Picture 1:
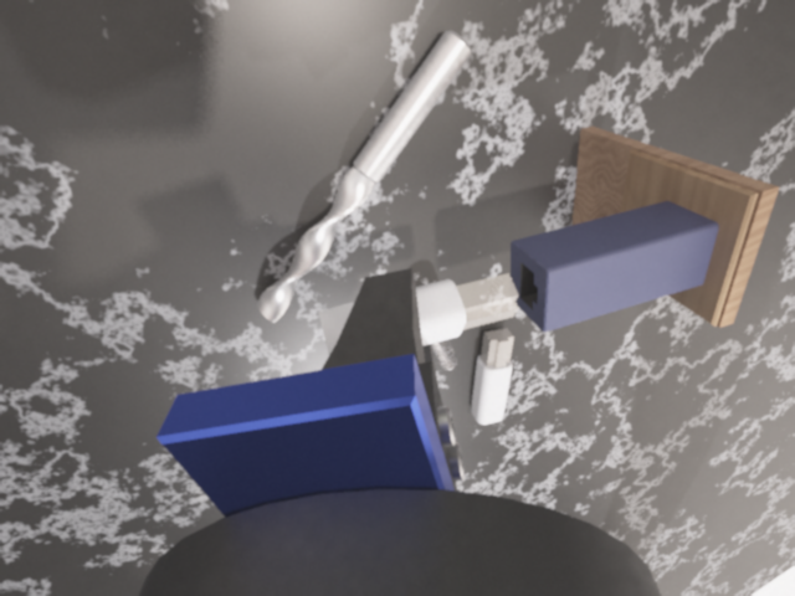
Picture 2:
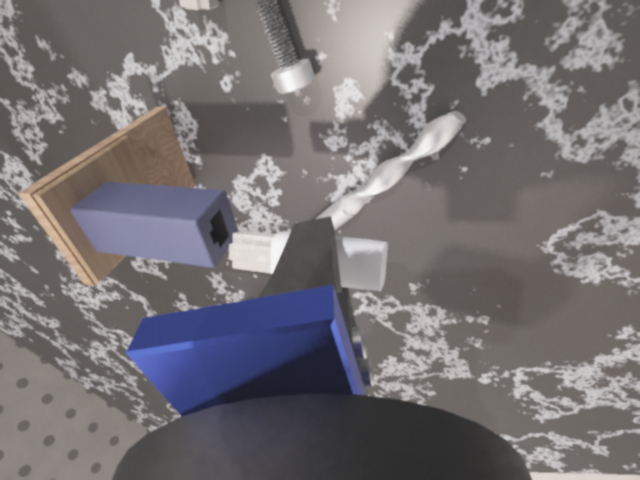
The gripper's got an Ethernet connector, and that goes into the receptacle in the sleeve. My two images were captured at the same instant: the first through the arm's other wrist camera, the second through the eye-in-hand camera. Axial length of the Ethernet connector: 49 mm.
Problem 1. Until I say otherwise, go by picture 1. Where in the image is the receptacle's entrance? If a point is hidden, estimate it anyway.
x=526, y=286

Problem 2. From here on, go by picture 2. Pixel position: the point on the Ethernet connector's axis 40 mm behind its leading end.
x=353, y=262

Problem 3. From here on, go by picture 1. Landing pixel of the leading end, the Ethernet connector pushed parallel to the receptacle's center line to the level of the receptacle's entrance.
x=537, y=286

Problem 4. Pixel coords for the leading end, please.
x=508, y=294

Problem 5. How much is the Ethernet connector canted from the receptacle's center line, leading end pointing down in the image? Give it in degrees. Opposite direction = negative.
1

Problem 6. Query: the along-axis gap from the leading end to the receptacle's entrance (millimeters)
8.8 mm

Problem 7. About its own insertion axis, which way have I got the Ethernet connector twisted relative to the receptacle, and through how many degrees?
Clockwise, through 31 degrees.

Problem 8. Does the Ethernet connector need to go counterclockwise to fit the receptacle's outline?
Yes

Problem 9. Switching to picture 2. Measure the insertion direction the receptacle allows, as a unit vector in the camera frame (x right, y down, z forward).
[-0.95, -0.10, 0.30]

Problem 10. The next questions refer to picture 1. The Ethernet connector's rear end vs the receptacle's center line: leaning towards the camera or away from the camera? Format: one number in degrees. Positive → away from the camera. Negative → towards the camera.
0

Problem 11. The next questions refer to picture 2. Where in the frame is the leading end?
x=237, y=249

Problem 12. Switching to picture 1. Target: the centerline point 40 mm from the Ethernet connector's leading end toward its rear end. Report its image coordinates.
x=361, y=331

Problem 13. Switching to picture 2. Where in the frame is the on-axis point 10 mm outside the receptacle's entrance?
x=245, y=231

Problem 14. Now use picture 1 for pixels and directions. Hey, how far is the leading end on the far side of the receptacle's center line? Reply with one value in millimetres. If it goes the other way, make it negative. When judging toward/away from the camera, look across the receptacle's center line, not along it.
-6.5

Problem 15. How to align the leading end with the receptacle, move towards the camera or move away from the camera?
away

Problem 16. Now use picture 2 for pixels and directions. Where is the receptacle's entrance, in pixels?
x=220, y=228

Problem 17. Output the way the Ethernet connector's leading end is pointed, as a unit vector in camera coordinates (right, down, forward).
[-0.96, -0.10, 0.27]

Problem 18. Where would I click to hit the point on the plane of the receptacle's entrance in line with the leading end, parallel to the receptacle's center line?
x=214, y=246

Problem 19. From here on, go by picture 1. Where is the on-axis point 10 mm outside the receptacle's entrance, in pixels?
x=494, y=295

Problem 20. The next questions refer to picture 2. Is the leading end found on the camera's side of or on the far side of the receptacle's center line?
camera's side
